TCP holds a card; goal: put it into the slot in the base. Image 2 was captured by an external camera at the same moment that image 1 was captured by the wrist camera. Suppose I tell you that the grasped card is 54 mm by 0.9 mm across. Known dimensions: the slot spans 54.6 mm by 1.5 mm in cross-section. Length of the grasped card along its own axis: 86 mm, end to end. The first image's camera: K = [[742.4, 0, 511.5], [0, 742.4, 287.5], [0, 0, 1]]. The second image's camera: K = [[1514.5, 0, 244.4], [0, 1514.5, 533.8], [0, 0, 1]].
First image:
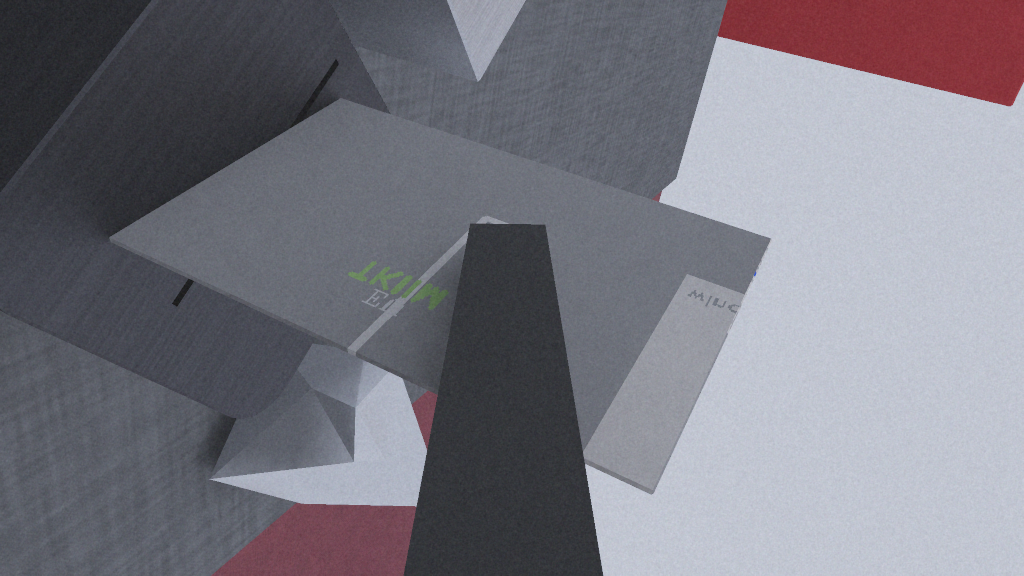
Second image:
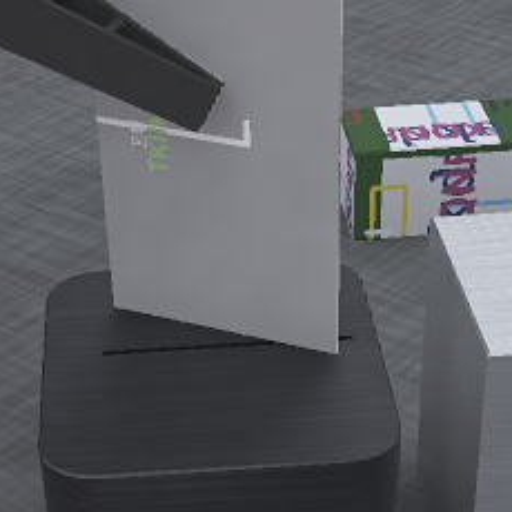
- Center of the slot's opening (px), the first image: (260, 176)
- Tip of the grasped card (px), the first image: (241, 159)
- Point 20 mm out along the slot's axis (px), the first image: (349, 210)
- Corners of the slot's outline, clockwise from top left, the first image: (333, 62), (337, 67), (179, 302), (174, 299)
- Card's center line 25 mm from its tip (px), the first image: (357, 204)
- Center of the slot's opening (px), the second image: (228, 345)
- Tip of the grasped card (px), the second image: (223, 329)
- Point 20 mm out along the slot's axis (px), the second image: (224, 263)
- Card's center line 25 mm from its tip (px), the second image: (218, 226)
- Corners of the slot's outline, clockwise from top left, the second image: (105, 351), (348, 335), (349, 339), (105, 354)
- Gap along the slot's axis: 0.1 mm
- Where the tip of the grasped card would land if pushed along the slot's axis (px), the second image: (223, 330)
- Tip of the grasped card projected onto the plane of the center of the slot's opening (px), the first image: (240, 159)
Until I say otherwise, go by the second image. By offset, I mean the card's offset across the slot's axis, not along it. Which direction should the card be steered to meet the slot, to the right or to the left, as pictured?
It should be steered to the right.
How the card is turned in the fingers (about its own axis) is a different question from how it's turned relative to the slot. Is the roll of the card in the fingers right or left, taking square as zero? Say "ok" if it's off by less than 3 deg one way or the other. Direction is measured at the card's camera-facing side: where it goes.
Left
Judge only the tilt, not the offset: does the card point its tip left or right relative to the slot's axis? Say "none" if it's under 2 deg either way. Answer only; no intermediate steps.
none
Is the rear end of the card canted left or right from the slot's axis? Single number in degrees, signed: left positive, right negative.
0.0
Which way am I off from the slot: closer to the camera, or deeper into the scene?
Deeper into the scene.
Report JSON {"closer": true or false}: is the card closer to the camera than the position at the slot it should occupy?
{"closer": false}
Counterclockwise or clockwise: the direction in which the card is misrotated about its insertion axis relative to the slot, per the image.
clockwise
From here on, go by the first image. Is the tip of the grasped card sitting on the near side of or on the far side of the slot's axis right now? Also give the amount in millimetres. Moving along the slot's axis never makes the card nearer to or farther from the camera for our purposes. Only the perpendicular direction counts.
Near side, 6.3 mm
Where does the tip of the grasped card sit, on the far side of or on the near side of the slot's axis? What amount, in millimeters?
Near side, 6.3 mm
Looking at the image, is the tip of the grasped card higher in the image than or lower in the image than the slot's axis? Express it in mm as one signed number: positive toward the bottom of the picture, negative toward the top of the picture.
-1.5
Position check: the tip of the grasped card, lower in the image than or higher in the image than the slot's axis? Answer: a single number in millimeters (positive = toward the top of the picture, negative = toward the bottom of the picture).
1.5
